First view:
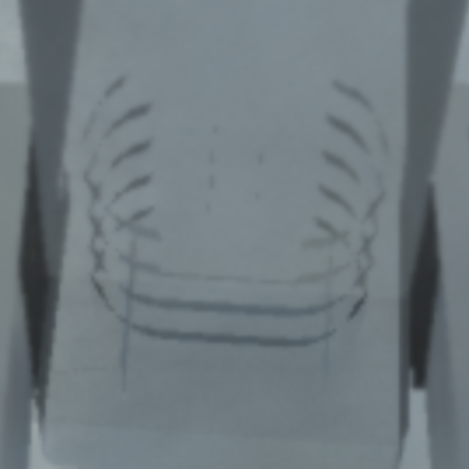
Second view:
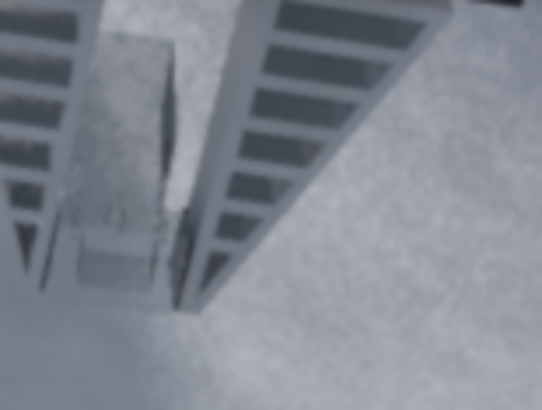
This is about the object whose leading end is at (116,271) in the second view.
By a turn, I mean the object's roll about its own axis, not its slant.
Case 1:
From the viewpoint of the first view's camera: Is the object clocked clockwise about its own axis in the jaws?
Yes
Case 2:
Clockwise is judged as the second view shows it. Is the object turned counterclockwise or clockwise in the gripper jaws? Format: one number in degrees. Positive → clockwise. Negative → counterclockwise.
-3
